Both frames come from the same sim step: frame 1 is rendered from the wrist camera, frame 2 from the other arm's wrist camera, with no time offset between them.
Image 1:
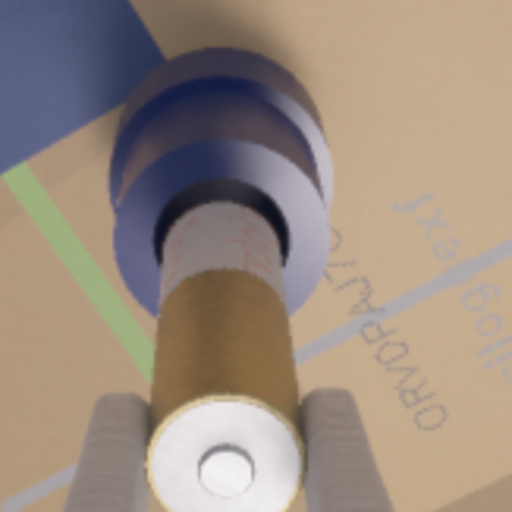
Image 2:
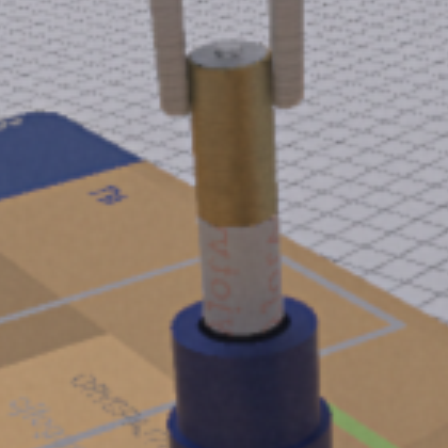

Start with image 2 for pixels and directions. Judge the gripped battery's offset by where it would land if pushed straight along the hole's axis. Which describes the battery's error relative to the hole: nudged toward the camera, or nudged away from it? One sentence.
It's nudged away from the camera.

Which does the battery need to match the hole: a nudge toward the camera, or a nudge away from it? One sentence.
It needs a nudge toward the camera.

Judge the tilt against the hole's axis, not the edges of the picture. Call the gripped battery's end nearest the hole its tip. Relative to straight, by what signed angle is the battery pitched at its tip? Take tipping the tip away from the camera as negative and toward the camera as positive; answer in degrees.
-3°
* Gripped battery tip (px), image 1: [221, 256]
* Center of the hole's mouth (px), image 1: [221, 242]
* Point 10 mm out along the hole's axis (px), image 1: [222, 277]
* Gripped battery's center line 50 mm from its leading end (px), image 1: [226, 466]
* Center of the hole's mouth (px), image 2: [244, 323]
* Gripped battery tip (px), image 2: [243, 316]
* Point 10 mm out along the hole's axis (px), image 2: [241, 272]
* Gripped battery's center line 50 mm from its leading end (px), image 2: [228, 53]
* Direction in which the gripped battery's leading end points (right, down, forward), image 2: [0.07, 0.87, 0.50]
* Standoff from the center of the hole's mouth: 0.0005 m
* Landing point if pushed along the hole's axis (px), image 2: [243, 319]
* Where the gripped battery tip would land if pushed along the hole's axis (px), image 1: [221, 255]
